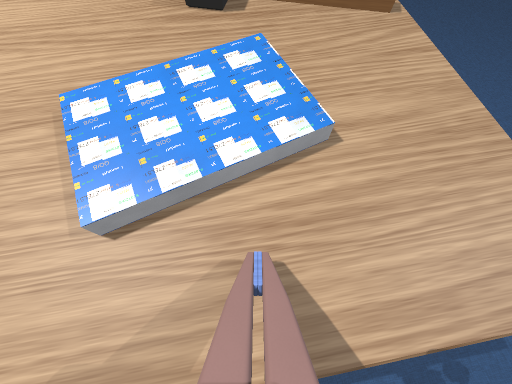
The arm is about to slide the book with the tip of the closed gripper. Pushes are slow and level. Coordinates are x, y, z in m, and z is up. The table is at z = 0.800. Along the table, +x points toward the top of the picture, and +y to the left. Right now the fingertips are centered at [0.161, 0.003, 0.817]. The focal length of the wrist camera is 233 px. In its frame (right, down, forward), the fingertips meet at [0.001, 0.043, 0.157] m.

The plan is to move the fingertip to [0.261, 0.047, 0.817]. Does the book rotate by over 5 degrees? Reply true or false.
false
